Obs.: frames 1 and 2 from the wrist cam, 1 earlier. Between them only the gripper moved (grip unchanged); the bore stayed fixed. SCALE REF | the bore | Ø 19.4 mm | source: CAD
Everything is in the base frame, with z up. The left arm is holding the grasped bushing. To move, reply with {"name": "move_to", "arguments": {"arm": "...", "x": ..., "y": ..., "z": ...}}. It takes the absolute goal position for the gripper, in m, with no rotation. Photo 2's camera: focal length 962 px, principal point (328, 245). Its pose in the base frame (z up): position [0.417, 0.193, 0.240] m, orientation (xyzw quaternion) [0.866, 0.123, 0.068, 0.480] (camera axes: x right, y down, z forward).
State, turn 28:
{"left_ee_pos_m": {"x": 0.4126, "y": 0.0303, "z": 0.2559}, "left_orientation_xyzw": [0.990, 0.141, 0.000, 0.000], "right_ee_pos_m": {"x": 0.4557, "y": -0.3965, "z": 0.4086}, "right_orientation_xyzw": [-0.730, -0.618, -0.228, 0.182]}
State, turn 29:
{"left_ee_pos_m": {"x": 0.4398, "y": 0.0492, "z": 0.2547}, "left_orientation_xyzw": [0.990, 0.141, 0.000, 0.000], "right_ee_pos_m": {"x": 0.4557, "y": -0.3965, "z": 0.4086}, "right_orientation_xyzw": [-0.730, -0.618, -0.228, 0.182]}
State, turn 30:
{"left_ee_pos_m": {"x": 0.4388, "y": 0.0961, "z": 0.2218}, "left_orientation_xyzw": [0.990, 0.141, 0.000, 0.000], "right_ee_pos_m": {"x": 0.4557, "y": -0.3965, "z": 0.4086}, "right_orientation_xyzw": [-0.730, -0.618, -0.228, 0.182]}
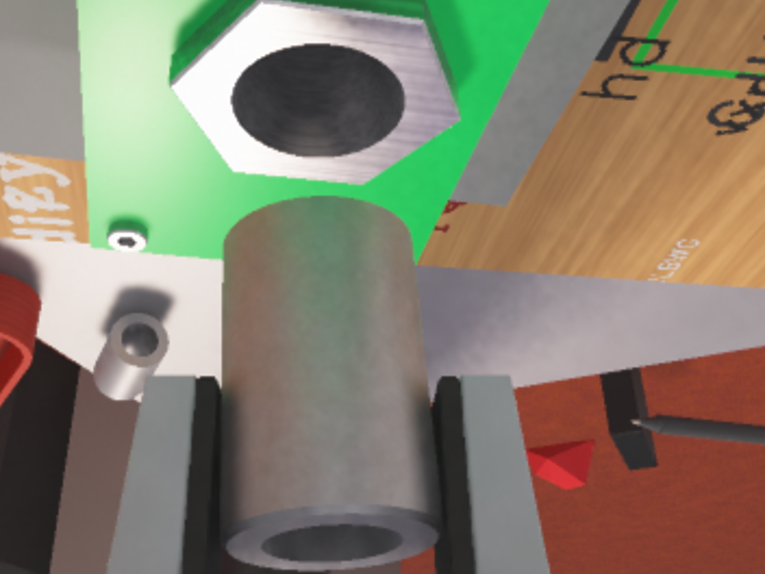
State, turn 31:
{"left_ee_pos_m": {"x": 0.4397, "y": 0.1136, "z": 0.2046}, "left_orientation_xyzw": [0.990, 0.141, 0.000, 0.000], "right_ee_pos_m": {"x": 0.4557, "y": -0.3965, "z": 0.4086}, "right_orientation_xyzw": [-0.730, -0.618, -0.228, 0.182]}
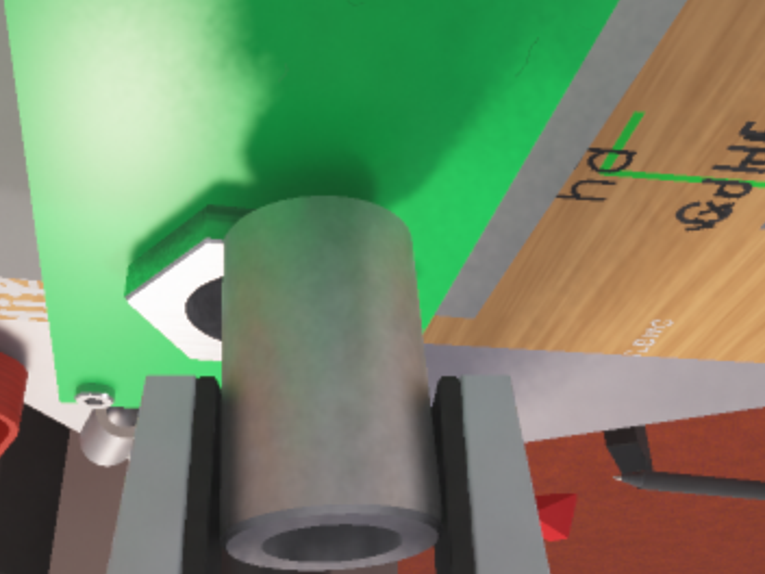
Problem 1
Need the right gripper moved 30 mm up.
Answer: {"name": "move_to", "arguments": {"arm": "right", "x": 0.4557, "y": -0.3965, "z": 0.4386}}
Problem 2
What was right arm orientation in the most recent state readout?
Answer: [-0.730, -0.618, -0.228, 0.182]
